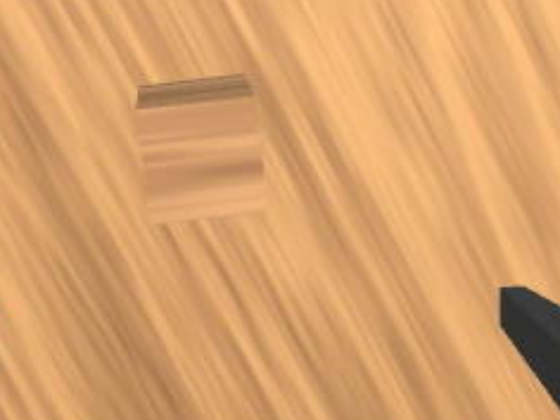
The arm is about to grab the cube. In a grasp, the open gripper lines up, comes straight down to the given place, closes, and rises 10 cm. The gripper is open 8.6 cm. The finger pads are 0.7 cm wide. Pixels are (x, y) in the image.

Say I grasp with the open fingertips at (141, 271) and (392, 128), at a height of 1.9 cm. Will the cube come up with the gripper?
No.
